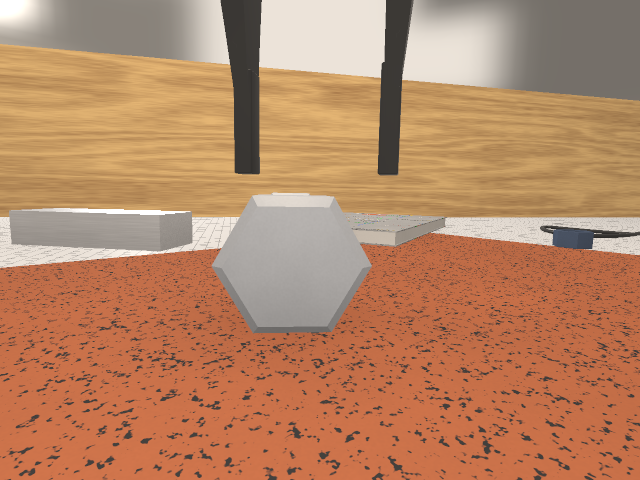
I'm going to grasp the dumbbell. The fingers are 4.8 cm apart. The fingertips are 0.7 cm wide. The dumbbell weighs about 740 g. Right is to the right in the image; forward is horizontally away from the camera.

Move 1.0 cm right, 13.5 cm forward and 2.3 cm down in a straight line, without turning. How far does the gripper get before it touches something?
About 8.7 cm
